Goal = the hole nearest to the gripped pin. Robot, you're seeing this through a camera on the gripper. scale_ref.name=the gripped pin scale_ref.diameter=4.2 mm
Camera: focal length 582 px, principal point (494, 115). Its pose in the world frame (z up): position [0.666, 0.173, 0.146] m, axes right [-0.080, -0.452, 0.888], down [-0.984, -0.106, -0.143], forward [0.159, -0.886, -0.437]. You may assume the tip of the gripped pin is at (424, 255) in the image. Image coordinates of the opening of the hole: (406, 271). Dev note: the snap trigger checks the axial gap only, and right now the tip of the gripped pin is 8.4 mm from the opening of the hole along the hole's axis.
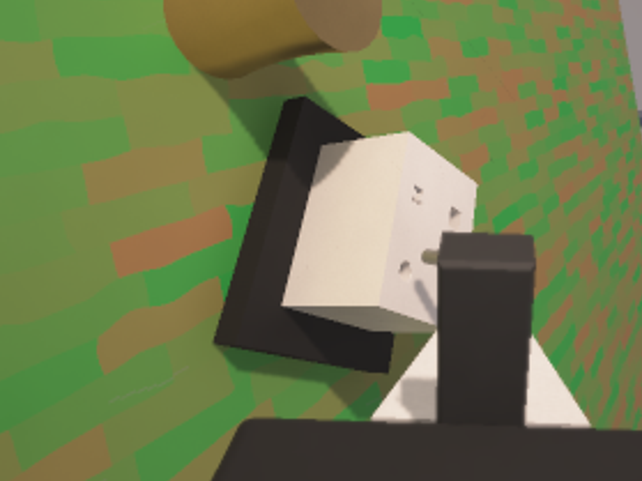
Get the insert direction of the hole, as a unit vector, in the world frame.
[0.00, 0.00, -1.00]
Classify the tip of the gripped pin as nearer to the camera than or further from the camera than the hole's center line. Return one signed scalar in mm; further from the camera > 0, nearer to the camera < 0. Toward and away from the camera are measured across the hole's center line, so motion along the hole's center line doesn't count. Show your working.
Tip at (424, 255), hole at (406, 271)
Gap along the axis ≈ 8.4 mm
Pushed straight in, it lands at (399, 256)
Its miss has a component of 6.4 px nearer to the camera
Scale that way ≈ 2.09 px/mm
Offset = 6.4 / 2.09 = 3.1 mm
=> -3.1
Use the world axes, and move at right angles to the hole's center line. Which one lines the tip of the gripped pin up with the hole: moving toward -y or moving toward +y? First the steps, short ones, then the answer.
Move toward the bottom of the picture ≈ 4.0 mm, along [-1.00, 0.09, 0.00]
Move further from the camera ≈ 3.1 mm, along [-0.09, -1.00, 0.00]
y: 4.0 × 0.09 + 3.1 × -1.0 = -2.7 mm
=> -y
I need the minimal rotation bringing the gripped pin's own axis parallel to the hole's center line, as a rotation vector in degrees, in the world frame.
[2, 10, 0]
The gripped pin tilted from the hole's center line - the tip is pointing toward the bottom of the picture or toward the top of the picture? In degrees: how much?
Unclear from this view: probably between 15° up and 27° down. A closer look or another angle would help.
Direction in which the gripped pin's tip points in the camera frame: [-0.87, -0.02, 0.49]
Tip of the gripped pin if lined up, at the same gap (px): (430, 270)
